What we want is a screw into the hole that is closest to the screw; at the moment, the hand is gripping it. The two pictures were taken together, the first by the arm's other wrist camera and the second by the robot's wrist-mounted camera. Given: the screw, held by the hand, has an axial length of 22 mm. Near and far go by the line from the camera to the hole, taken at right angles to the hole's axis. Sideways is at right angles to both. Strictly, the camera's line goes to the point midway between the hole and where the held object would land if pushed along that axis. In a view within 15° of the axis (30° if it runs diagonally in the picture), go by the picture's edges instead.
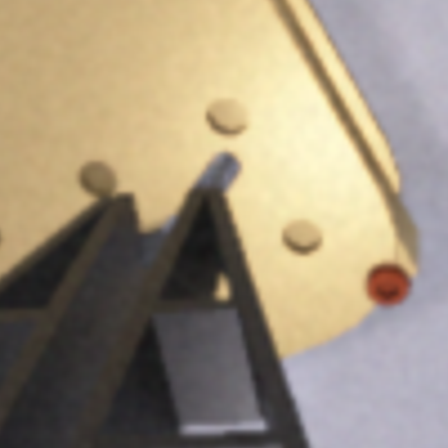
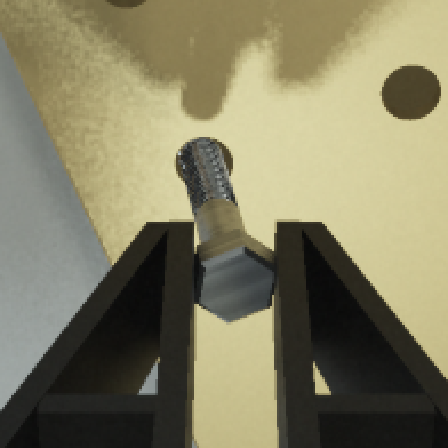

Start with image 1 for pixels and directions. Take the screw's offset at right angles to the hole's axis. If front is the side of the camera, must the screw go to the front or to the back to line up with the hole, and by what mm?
To the front, 3.1 mm.
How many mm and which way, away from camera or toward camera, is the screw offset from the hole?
3.1 mm away from the camera.
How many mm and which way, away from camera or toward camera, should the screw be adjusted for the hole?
3.1 mm toward the camera.
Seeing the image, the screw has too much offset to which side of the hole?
The right
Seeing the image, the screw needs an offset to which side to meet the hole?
The left
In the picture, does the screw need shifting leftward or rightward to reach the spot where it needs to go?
It needs shifting leftward.
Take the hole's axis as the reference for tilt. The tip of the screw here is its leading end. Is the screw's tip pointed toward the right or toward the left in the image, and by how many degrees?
Toward the right, 8°
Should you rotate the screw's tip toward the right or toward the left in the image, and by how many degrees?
Toward the left, 8°
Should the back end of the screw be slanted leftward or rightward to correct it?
It should be slanted rightward.
